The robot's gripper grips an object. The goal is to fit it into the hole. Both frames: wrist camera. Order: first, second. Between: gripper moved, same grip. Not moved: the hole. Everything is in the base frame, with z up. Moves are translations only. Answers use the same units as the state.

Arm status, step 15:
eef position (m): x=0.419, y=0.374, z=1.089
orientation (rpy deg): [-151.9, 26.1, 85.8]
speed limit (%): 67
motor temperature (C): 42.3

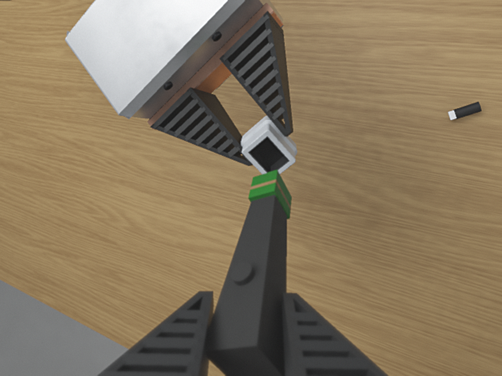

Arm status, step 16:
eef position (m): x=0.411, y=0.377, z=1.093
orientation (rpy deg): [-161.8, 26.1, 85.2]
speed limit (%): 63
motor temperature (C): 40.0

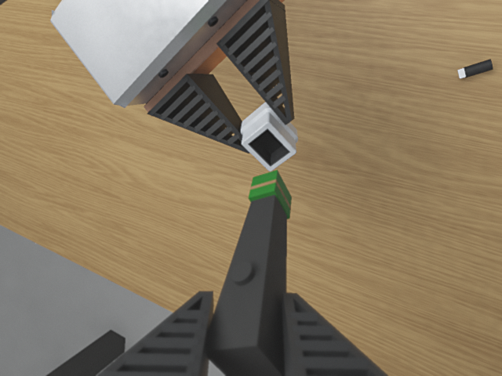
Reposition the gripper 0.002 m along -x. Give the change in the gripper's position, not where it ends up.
x=-0.002, y=0.000, z=0.000
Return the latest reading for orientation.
[-161.8, 26.1, 85.2]
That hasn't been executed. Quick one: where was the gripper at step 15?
x=0.419, y=0.374, z=1.089
